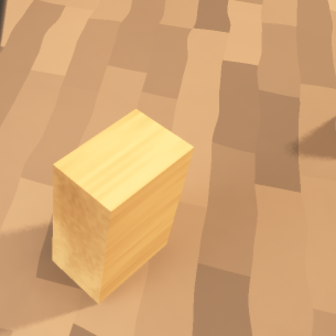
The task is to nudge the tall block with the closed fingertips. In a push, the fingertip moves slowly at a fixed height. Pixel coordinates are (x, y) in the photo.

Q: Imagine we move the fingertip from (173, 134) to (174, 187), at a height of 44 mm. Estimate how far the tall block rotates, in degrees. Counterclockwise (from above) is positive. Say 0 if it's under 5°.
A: -18
